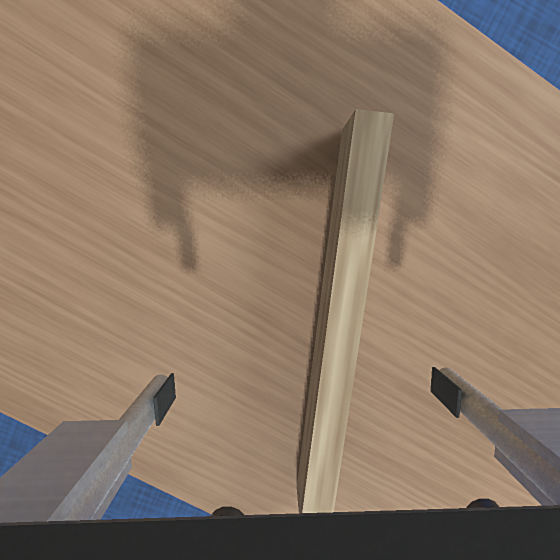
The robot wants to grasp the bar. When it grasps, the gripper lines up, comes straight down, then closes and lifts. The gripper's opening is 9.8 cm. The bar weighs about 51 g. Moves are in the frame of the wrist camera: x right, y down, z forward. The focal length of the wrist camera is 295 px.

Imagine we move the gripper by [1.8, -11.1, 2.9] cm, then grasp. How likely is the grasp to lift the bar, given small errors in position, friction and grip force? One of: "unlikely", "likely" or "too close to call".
likely

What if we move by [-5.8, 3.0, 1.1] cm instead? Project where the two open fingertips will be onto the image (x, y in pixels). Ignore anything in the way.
[46, 448] and [280, 441]

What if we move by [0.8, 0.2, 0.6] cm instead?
[199, 384] and [441, 378]
